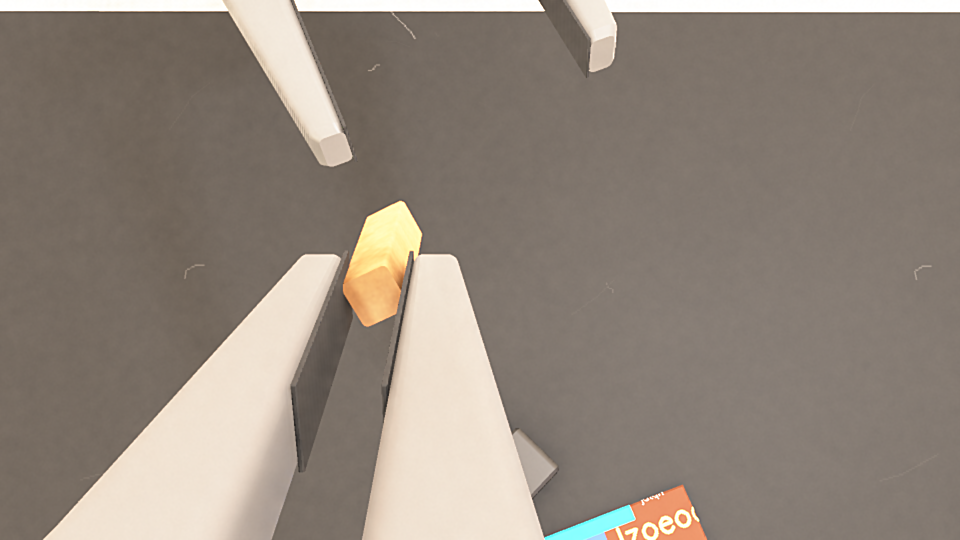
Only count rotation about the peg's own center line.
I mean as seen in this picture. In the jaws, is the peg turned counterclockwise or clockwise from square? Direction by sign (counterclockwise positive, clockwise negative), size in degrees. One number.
27
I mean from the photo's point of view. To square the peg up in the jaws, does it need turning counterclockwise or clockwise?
clockwise
